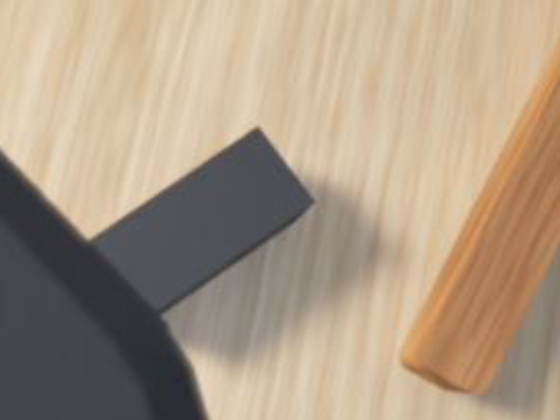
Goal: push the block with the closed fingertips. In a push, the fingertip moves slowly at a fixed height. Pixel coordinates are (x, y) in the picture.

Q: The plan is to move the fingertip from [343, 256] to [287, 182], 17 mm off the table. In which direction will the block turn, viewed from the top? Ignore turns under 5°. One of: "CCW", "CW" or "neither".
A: CCW
